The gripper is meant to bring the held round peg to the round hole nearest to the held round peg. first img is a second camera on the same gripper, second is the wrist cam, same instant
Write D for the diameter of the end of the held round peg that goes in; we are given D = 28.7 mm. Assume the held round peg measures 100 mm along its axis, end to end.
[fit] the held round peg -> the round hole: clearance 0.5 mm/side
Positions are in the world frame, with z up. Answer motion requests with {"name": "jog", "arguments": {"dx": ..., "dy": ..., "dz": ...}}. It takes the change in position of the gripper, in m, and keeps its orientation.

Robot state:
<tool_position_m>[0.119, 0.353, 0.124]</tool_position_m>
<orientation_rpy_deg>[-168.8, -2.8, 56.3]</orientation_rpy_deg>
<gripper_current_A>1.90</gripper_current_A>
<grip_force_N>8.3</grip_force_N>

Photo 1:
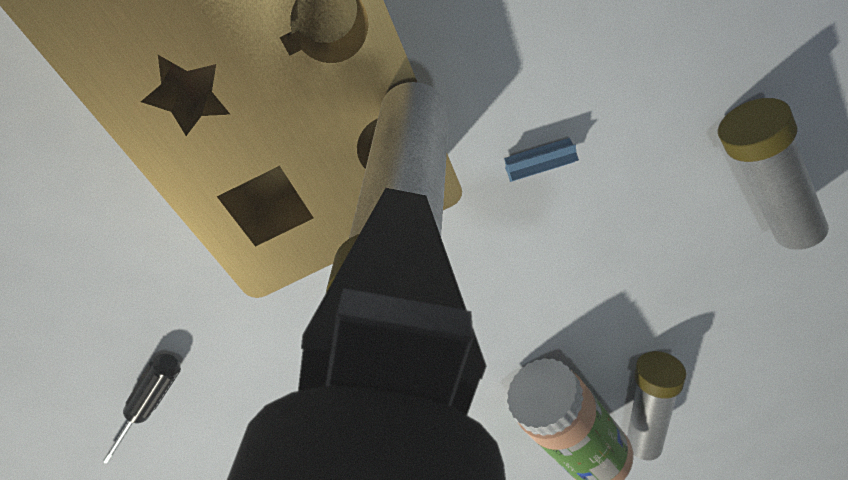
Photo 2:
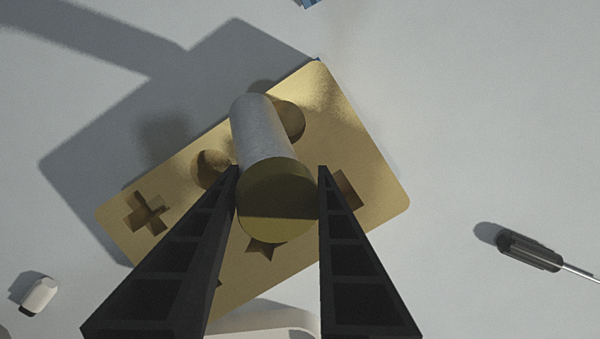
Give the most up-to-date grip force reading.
8.3 N
